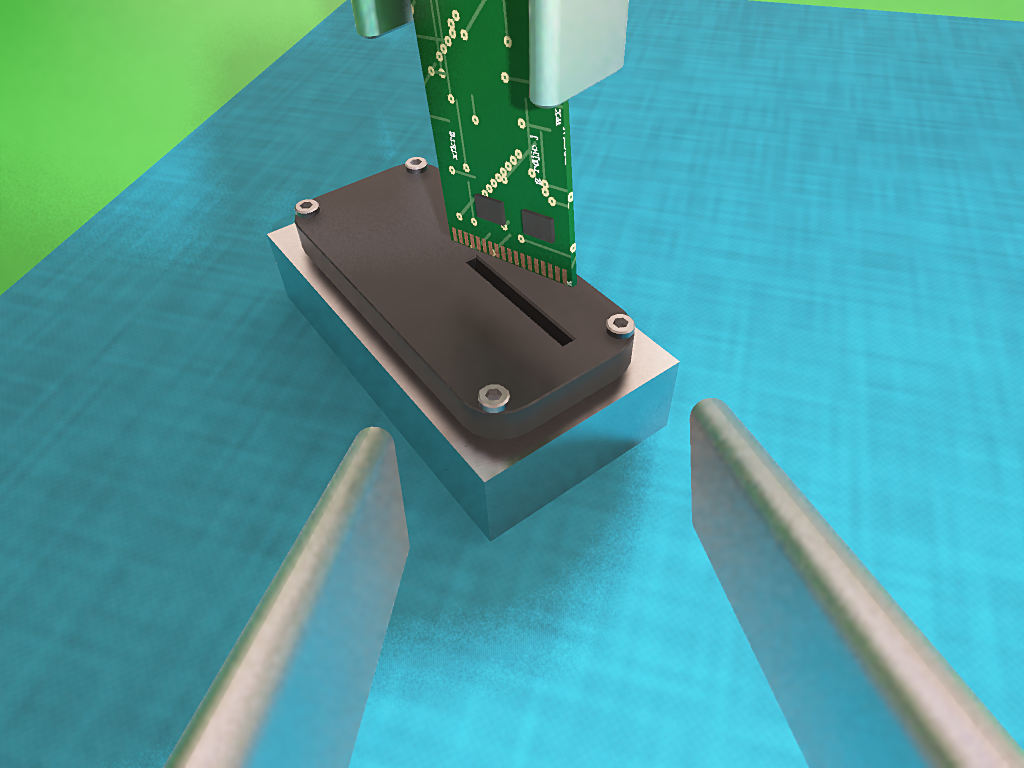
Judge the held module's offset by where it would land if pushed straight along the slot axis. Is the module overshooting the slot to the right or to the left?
left
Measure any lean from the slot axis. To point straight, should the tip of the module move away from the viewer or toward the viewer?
away
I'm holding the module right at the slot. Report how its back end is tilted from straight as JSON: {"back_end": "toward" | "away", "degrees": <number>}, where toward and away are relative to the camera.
{"back_end": "away", "degrees": 7}
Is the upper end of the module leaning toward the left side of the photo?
Yes
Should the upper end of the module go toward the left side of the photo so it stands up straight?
No
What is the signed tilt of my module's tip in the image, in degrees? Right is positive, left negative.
4°
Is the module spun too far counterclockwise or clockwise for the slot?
Counterclockwise
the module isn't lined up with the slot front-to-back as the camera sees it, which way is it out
forward, toward the camera
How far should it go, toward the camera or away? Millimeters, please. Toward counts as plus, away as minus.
-1.9 mm
